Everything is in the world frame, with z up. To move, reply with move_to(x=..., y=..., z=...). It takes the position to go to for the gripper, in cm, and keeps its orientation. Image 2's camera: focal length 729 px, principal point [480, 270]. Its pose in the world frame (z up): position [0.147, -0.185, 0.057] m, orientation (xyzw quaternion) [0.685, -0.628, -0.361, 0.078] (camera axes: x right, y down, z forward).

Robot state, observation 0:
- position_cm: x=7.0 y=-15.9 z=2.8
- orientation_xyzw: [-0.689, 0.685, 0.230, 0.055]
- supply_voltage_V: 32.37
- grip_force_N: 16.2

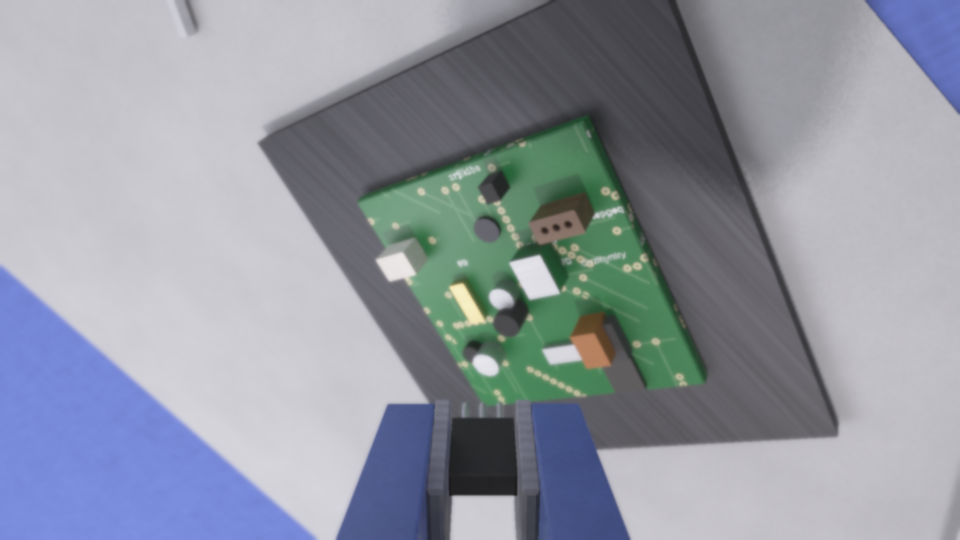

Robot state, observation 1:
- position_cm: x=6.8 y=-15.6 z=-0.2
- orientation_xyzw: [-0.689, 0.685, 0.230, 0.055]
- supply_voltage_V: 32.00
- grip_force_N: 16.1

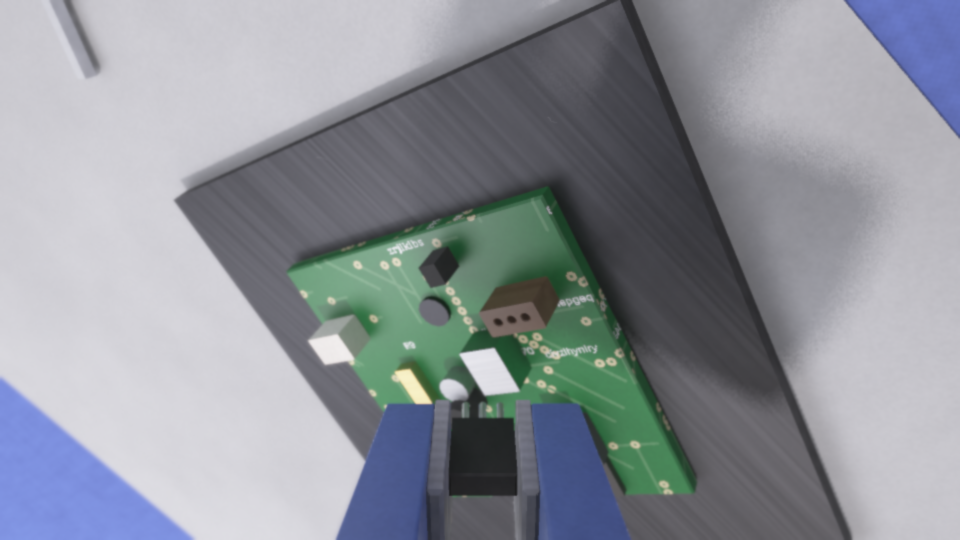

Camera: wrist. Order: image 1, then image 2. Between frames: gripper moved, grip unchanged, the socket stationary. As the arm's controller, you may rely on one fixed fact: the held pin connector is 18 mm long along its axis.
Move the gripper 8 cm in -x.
move_to(x=-1.2, y=-15.6, z=-0.2)
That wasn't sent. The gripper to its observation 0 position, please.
move_to(x=7.0, y=-15.9, z=2.8)
